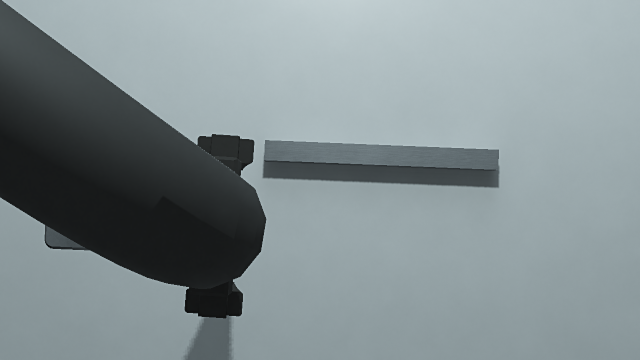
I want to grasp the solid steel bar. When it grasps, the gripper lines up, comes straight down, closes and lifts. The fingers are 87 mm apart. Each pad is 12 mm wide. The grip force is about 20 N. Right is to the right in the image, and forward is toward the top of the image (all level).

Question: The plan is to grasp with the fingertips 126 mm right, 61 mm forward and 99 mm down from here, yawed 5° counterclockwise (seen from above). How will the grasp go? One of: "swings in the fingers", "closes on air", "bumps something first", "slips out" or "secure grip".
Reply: secure grip
